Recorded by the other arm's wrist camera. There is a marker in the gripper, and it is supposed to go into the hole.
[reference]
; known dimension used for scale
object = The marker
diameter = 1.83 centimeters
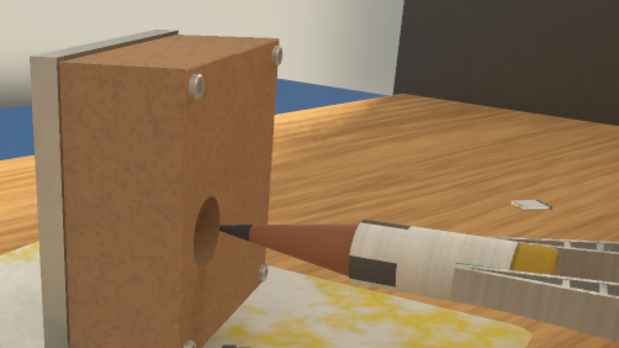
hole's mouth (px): (207, 232)
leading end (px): (220, 228)
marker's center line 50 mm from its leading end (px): (381, 255)
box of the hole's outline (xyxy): [193, 196, 220, 268]
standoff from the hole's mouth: 5 mm
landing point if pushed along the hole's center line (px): (206, 226)
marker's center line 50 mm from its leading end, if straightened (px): (385, 251)
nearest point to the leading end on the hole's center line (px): (221, 234)
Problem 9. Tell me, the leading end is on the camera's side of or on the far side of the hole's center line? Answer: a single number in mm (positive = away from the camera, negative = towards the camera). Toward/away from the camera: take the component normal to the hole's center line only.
-2
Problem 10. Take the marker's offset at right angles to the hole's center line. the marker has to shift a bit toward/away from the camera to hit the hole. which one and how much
away, 2 mm
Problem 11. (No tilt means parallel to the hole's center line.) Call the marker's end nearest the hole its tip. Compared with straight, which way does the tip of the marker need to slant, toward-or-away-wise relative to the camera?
Toward the camera
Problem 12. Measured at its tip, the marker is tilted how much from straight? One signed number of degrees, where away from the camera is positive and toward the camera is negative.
+6°
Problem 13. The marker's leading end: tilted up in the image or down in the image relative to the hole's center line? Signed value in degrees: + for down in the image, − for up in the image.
-1
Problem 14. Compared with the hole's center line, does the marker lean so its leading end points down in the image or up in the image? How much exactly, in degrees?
up, 1°
